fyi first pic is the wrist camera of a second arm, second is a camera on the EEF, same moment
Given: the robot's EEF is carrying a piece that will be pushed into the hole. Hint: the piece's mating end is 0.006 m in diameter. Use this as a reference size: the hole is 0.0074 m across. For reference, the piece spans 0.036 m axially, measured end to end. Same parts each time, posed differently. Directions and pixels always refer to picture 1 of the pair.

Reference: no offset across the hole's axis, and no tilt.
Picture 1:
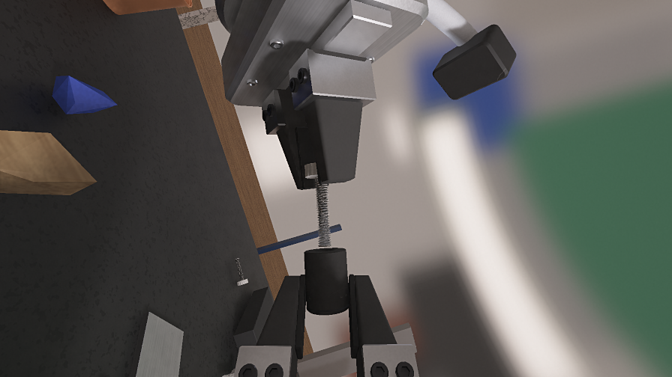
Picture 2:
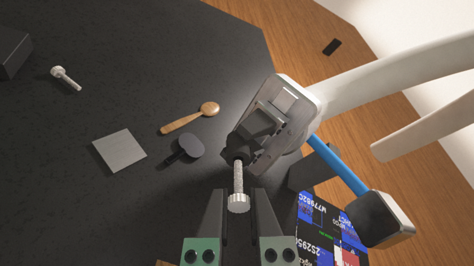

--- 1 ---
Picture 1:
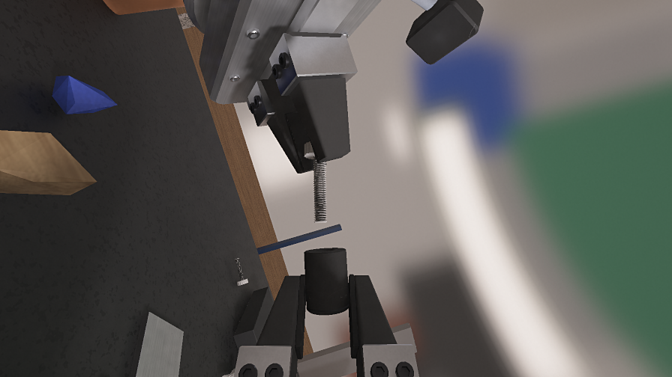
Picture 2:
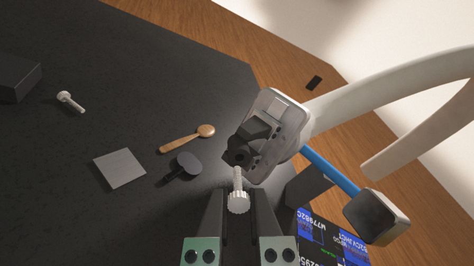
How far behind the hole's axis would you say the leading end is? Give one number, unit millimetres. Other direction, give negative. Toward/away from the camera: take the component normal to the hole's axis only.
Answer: 2.6
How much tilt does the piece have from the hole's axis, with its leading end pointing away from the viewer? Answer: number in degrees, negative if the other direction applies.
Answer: -3.5

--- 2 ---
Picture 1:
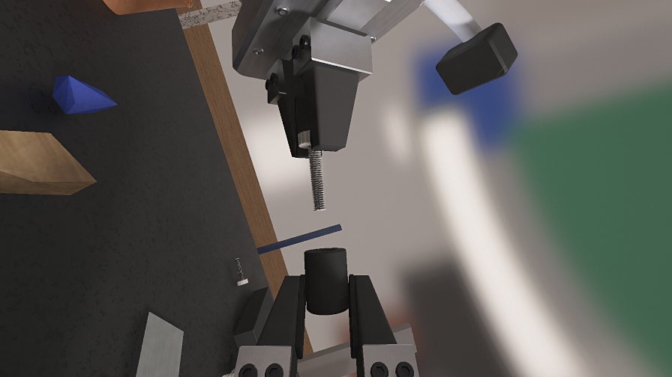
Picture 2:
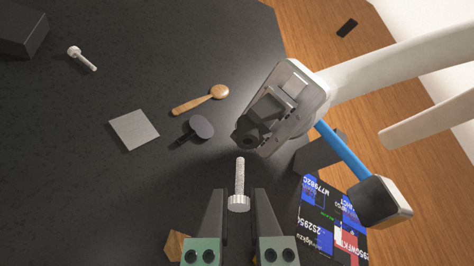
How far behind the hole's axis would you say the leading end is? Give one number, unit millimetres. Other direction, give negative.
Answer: 5.1
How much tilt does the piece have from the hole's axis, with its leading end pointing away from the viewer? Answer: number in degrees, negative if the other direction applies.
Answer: 0.7
